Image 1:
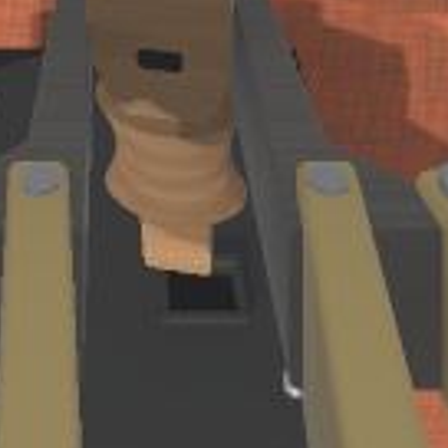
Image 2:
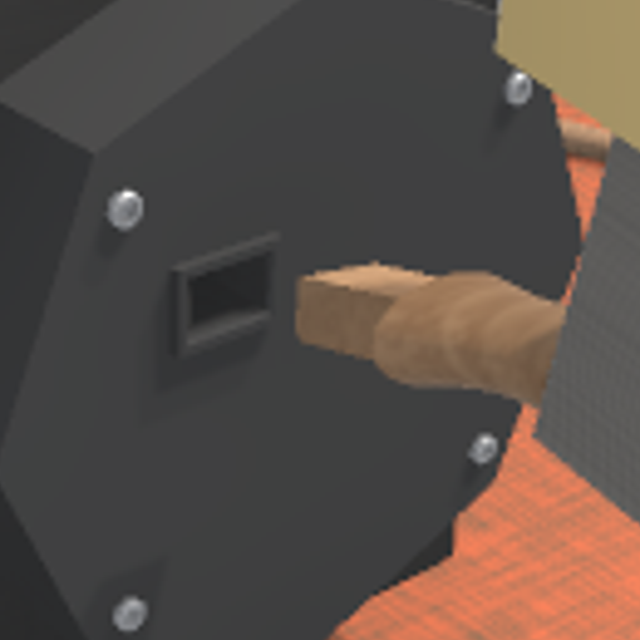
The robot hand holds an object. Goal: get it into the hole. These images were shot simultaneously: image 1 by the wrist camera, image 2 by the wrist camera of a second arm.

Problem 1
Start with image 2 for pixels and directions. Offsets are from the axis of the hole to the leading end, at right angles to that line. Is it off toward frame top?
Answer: Yes

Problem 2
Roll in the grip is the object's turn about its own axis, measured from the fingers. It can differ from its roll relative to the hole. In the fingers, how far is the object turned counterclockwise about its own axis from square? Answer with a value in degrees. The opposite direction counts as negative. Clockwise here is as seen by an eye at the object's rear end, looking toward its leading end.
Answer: -10

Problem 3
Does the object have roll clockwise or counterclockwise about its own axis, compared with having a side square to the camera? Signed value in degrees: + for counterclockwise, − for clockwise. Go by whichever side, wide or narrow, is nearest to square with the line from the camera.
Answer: 17

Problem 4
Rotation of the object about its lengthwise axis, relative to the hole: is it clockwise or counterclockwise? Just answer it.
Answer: clockwise

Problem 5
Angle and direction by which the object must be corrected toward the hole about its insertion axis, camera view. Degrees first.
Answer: 10° counterclockwise

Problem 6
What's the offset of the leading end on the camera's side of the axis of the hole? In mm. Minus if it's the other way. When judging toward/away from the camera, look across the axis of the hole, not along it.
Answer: -1

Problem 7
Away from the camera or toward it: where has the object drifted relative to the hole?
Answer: Away from it
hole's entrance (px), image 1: (201,284)
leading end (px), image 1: (180,250)
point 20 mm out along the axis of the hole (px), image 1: (204,197)
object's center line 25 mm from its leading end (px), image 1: (173,163)
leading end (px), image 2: (327,299)
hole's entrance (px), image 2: (231,297)
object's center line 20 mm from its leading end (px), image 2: (456,330)
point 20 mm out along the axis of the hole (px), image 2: (342,362)
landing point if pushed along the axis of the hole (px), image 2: (261,262)
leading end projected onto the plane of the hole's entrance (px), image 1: (179,303)

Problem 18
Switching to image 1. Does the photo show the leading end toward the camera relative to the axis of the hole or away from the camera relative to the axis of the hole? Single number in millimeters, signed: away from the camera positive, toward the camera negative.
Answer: -4

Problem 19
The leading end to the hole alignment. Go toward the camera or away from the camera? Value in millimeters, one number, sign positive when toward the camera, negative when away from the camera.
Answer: -4
